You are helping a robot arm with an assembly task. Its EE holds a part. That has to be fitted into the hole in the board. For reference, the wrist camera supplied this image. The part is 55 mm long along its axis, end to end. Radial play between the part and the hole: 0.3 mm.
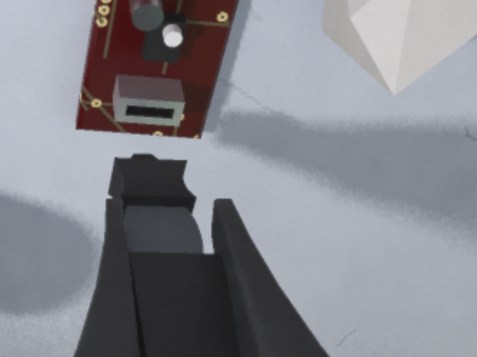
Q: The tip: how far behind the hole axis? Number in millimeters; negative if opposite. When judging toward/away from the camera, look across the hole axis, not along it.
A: 4.2

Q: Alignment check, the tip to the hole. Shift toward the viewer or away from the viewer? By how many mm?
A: 4.2 mm toward
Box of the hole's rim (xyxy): [126, 106, 173, 117]
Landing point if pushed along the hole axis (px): [139, 131]
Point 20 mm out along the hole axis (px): [160, 183]

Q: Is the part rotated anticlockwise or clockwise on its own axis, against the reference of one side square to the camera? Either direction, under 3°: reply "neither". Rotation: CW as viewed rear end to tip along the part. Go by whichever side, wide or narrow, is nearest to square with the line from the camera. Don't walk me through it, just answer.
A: Clockwise
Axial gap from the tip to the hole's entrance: 6.9 mm
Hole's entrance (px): [149, 112]
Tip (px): [142, 154]

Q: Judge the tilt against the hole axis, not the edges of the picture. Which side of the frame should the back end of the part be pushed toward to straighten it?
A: Left

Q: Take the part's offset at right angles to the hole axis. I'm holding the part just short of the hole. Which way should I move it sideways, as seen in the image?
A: Right.

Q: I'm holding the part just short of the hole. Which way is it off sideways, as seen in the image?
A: Left.

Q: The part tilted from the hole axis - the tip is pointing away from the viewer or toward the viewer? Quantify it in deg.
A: 1° toward

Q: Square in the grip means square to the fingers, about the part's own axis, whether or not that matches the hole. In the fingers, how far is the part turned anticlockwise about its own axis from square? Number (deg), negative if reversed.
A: -6
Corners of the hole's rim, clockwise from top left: [127, 106], [173, 109], [171, 117], [126, 114]
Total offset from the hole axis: 4.8 mm
